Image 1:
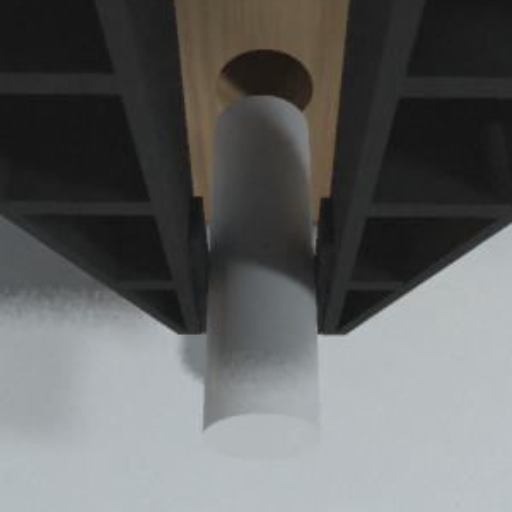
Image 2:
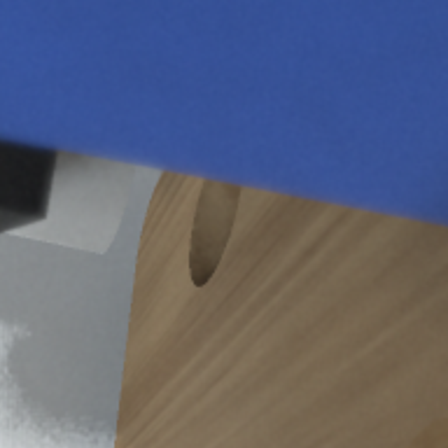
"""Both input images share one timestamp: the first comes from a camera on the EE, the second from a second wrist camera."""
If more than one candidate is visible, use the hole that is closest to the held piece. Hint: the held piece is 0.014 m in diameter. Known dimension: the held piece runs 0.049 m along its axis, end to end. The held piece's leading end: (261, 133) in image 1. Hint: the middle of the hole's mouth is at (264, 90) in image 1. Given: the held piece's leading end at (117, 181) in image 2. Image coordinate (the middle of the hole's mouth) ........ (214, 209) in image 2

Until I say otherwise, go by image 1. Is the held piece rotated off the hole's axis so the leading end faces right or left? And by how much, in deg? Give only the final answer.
0°
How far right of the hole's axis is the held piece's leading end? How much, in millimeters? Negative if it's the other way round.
-0.5
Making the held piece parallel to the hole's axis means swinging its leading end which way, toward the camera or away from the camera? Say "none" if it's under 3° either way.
none
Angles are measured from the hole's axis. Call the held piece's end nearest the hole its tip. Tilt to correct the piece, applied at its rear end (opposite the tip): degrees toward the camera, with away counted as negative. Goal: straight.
-2°
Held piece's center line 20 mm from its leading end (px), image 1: (261, 241)
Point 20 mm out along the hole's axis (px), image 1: (264, 192)
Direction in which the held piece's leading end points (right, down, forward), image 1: [-0.01, -0.88, 0.47]
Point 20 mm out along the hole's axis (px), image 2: (5, 166)
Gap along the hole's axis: 9.4 mm
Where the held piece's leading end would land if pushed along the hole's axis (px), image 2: (217, 202)
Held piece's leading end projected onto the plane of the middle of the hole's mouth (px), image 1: (261, 86)
